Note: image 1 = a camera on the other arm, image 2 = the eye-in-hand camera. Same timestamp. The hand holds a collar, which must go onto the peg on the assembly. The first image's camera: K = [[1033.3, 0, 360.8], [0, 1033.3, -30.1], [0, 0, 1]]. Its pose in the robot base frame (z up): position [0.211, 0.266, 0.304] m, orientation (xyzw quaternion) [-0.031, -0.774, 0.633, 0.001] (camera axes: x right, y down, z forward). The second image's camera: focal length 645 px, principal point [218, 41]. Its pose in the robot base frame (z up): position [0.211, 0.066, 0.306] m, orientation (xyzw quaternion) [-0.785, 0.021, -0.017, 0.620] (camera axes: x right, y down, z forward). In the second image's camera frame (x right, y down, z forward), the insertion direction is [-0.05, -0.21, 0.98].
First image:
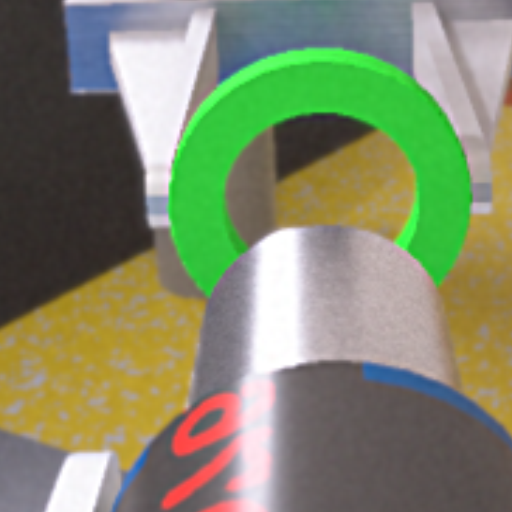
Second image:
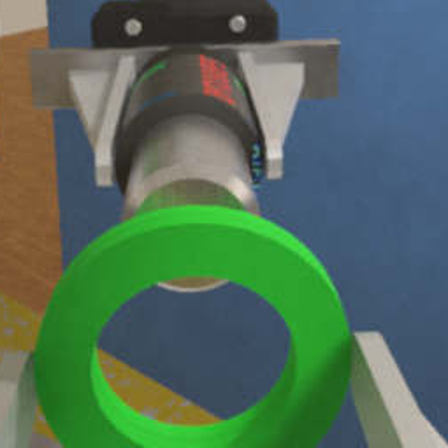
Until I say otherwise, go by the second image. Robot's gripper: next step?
It's lined up and straight, so slide it straight on.
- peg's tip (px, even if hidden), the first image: [324, 328]
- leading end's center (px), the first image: [321, 205]
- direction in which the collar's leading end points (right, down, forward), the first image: [0.05, 0.22, -0.97]
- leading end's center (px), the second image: [194, 343]
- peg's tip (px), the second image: [191, 234]
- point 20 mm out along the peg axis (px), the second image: [193, 303]
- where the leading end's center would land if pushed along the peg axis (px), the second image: [191, 234]
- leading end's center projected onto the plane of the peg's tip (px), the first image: [324, 328]
